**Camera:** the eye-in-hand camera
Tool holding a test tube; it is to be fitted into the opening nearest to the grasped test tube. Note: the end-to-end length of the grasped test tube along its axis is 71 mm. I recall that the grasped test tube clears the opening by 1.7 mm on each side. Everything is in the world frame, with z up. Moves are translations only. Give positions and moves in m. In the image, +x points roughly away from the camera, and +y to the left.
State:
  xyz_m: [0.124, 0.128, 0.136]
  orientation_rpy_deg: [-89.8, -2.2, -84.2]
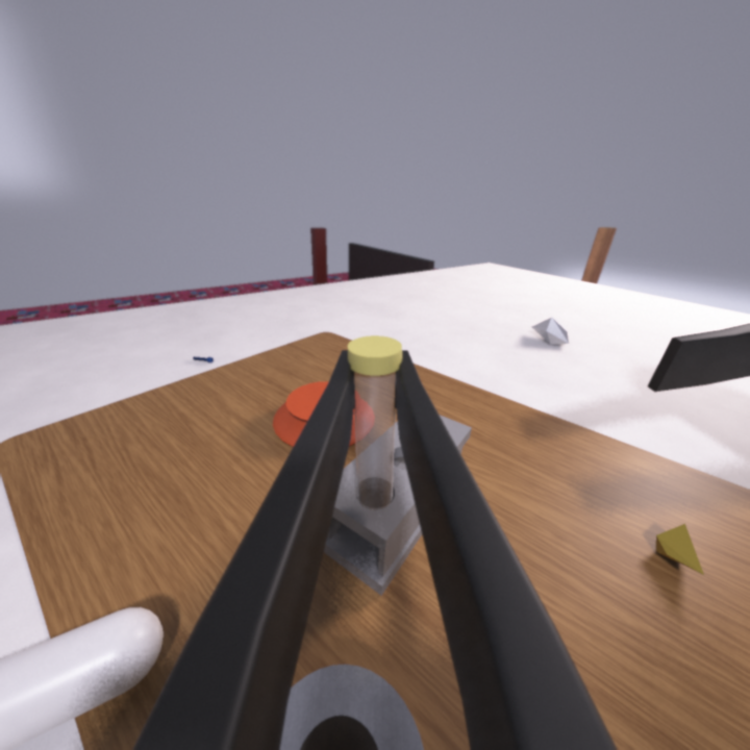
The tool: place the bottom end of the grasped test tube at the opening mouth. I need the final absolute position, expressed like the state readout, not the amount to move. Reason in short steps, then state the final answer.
Now at [0.124, 0.128, 0.136]
Move by [0.009, 0.001, -0.007]
x: 0.124 + 0.009 = 0.133
y: 0.128 + 0.001 = 0.129
z: 0.136 - 0.007 = 0.129
Answer: [0.133, 0.129, 0.129]
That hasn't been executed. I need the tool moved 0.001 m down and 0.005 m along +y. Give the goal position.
[0.124, 0.133, 0.135]
